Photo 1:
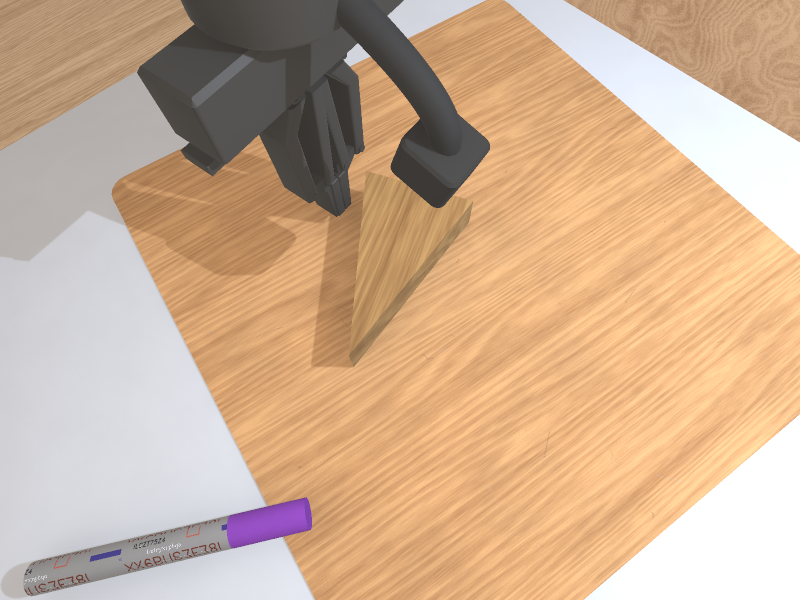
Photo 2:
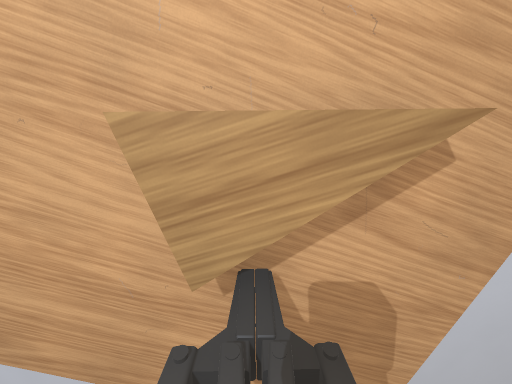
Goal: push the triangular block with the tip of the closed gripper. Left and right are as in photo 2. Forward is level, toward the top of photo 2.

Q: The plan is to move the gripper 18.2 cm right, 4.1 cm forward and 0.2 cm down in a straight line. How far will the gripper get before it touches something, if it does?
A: All the way
